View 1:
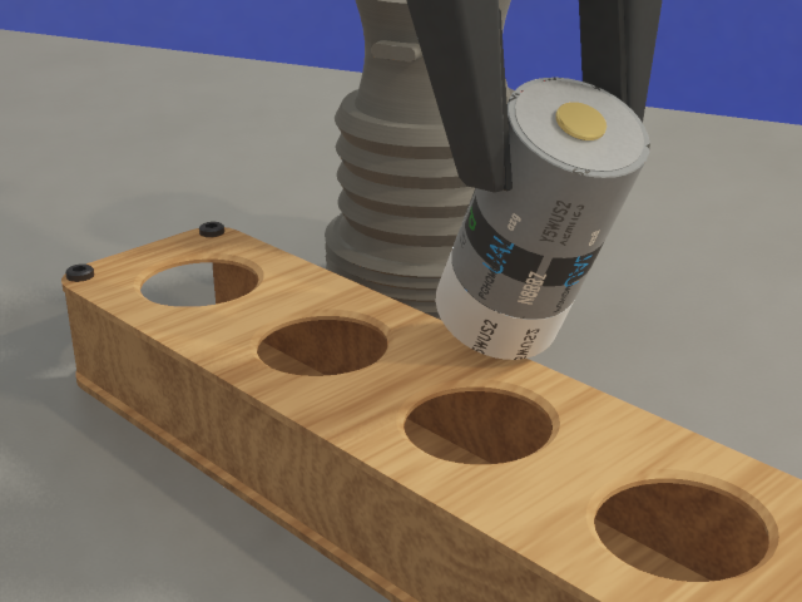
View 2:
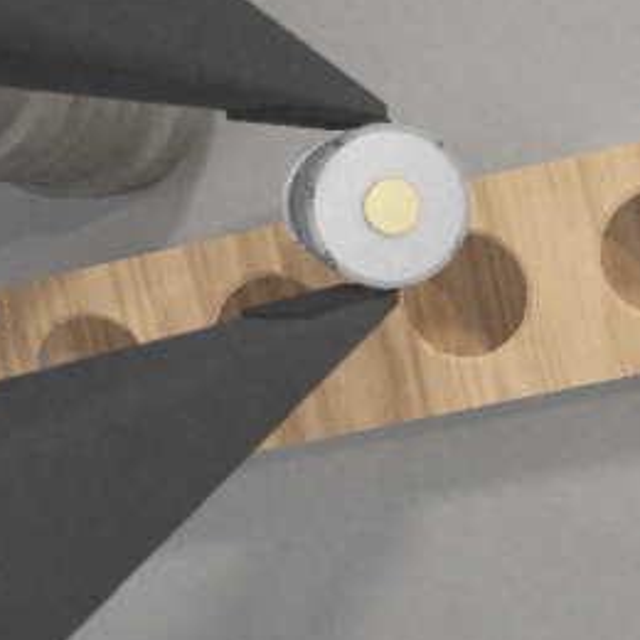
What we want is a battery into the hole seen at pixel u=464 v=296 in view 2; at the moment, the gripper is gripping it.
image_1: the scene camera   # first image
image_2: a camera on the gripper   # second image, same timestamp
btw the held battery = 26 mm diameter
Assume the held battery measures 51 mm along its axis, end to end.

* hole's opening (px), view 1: (477, 419)
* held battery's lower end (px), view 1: (496, 310)
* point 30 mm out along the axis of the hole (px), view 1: (480, 269)
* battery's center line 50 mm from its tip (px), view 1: (579, 124)
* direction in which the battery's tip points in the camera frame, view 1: [-0.23, 0.65, 0.72]
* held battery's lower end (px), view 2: (347, 203)
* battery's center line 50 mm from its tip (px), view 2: (391, 206)
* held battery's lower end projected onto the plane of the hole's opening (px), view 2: (358, 202)
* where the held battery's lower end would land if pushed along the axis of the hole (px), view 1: (496, 342)
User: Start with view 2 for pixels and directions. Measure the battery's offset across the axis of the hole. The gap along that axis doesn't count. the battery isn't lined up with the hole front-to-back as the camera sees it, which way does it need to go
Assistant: forward, toward the camera
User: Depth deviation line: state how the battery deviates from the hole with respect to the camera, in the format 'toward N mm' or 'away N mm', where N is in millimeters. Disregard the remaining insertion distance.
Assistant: away 16.0 mm
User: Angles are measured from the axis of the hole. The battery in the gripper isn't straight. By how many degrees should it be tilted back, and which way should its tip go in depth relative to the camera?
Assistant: 25°, tip toward the camera
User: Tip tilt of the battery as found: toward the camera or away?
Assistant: As found, the tip is tilted 25° away from the camera.
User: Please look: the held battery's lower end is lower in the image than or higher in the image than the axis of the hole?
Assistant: higher
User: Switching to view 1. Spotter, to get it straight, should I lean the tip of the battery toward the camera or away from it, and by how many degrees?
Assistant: Toward the camera, 21°
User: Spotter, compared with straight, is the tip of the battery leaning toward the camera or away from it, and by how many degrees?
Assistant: Away from the camera, 21°
